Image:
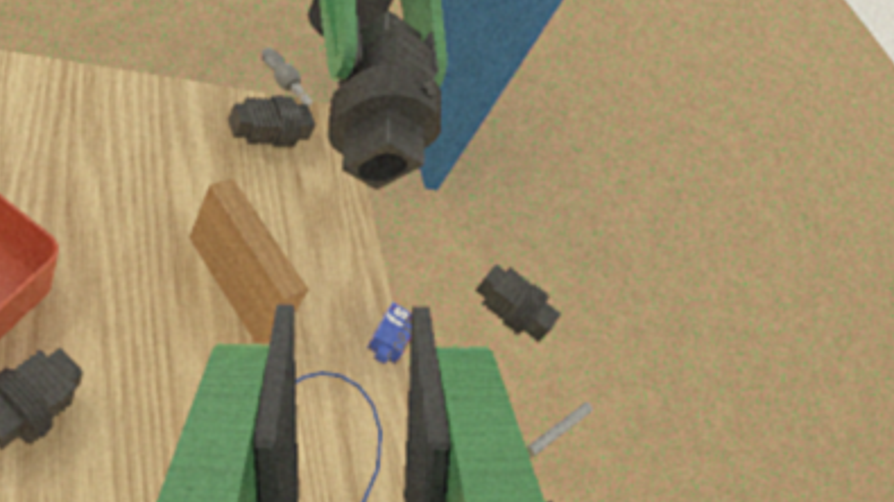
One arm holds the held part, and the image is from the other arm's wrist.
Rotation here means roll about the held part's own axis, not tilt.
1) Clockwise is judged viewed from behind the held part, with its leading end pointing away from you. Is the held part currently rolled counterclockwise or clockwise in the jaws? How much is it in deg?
Counterclockwise, 23°
